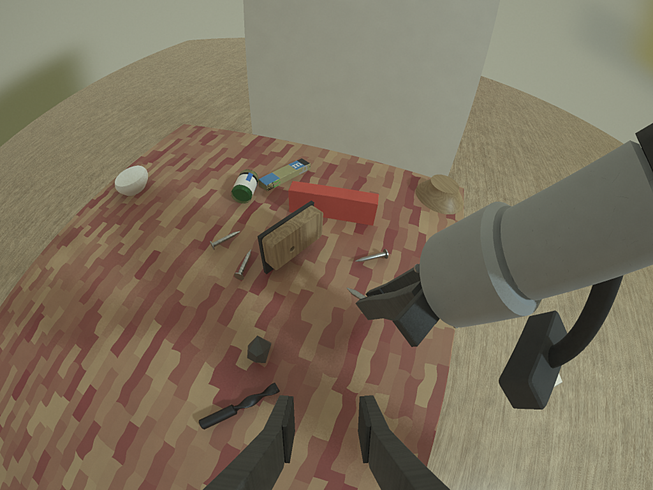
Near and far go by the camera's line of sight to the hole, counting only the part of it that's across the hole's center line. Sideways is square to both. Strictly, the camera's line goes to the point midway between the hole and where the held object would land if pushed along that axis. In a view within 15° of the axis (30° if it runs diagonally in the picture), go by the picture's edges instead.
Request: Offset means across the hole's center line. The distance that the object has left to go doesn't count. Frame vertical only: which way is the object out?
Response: Toward the top
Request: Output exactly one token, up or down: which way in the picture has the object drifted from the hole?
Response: up
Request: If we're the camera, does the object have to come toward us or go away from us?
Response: away from us
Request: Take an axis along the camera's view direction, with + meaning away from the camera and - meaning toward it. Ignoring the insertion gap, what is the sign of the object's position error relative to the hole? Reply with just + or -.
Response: -
